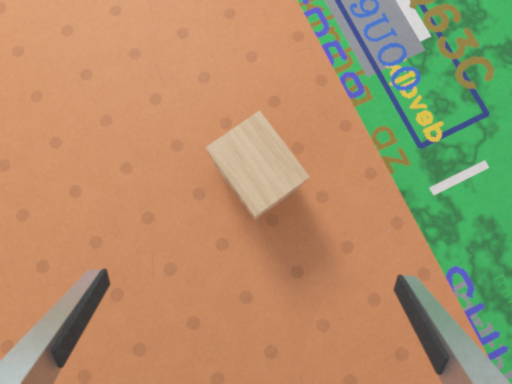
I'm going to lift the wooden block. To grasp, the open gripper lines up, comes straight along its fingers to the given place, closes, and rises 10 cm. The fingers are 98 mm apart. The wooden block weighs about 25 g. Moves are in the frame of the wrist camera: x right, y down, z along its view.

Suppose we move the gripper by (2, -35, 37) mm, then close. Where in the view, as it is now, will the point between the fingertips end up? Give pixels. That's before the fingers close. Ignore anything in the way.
(258, 180)

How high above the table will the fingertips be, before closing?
30 mm

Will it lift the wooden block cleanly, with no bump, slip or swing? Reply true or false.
true

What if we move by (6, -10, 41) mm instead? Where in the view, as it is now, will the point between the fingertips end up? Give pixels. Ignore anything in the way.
(266, 233)

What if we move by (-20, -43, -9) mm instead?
(187, 151)

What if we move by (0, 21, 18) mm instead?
(252, 319)

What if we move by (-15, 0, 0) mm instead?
(210, 278)

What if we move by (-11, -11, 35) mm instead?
(229, 234)

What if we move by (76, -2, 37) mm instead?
(419, 252)

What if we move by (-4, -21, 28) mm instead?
(242, 212)

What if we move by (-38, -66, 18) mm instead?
(157, 99)
